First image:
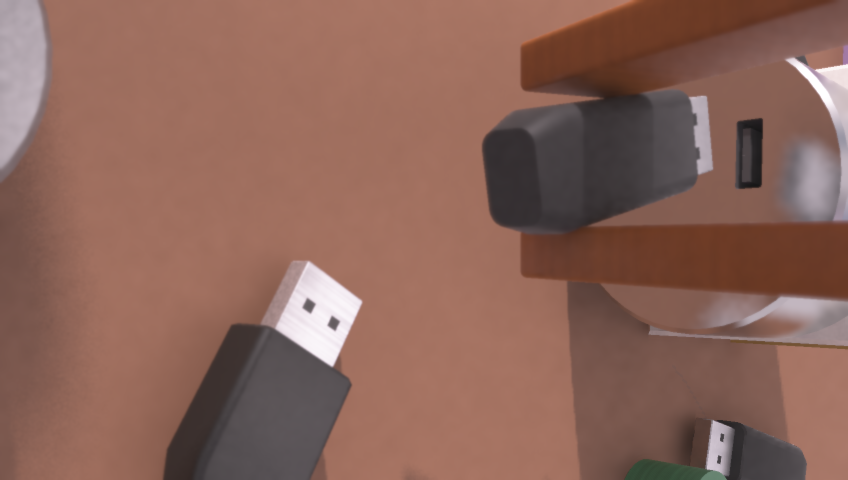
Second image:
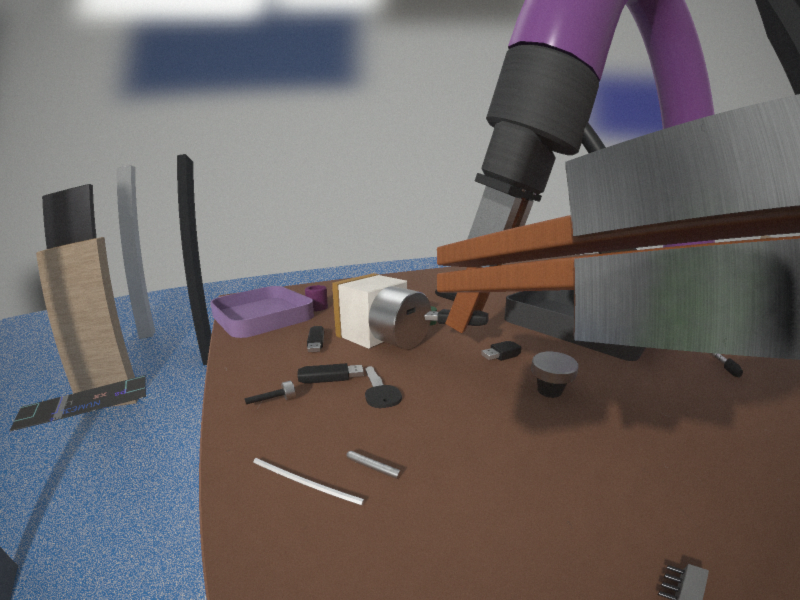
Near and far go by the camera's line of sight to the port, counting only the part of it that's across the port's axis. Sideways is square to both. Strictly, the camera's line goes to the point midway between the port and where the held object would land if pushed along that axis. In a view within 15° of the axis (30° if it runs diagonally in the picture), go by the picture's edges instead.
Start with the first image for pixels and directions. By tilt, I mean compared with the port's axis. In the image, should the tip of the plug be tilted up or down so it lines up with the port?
down
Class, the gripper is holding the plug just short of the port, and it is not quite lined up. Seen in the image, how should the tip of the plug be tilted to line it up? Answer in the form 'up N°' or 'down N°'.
down 13°
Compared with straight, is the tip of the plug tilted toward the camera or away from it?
The tip is tilted 12° away from the camera.
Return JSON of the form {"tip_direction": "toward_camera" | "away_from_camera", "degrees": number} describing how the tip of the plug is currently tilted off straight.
{"tip_direction": "away_from_camera", "degrees": 12}
